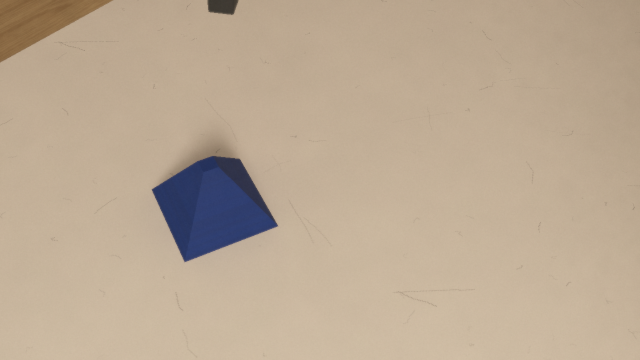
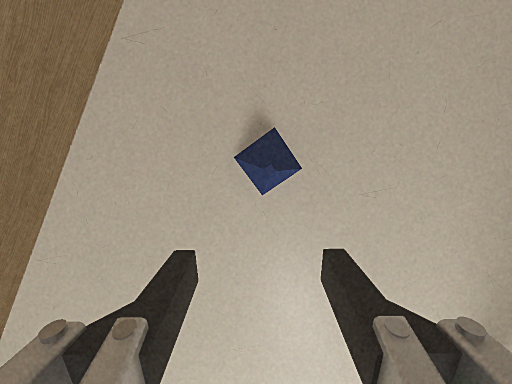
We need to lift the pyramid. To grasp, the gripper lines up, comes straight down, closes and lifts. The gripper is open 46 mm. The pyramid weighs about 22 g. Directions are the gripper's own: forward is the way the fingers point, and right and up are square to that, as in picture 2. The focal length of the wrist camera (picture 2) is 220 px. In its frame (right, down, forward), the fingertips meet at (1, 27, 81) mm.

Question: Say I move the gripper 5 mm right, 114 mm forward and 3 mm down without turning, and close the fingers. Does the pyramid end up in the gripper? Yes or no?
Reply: No

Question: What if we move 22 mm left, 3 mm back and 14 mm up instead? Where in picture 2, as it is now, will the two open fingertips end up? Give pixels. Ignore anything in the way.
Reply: (126, 238) and (262, 237)

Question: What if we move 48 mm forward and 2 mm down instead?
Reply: (218, 218) and (298, 217)
